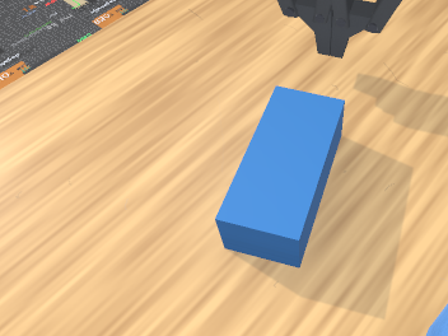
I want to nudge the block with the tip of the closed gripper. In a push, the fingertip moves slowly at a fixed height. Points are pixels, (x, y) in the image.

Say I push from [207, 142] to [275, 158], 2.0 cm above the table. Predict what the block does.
It slides along with almost no turn.
